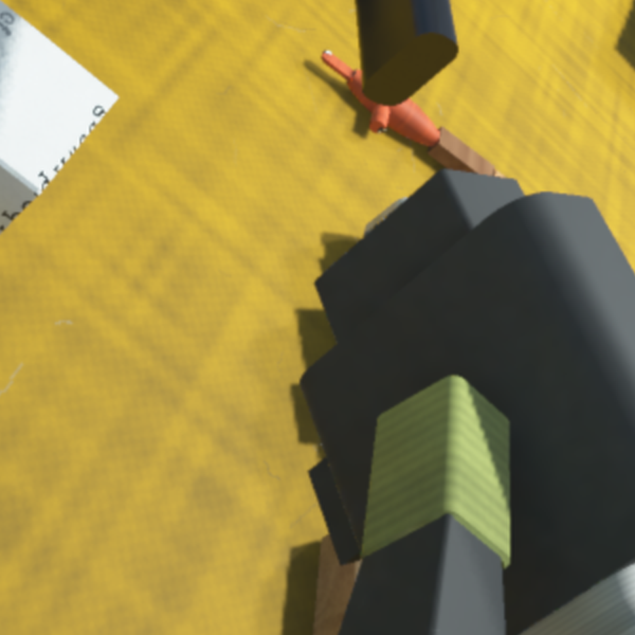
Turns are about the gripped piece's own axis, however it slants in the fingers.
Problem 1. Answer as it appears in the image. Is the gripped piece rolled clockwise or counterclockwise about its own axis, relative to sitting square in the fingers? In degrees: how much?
Counterclockwise, 10 degrees
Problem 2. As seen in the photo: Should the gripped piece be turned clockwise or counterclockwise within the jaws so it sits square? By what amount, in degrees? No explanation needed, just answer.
Clockwise, 10 degrees
